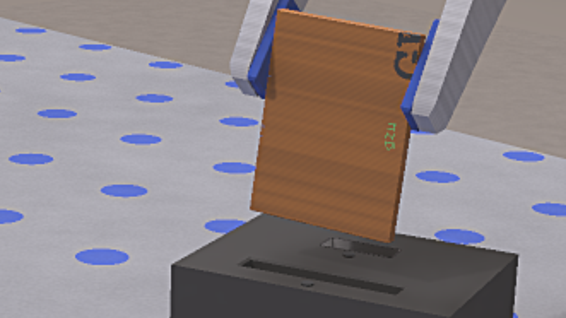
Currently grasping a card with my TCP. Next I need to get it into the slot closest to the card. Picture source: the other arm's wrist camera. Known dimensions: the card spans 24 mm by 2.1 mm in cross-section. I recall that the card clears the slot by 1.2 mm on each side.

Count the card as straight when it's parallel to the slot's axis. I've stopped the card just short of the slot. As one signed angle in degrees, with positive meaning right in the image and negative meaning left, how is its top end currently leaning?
5°
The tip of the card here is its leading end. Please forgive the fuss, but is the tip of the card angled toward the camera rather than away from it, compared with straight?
Yes
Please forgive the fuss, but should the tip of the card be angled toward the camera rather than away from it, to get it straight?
No
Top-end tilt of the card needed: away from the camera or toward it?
The top end needs tilting 5° toward the camera.
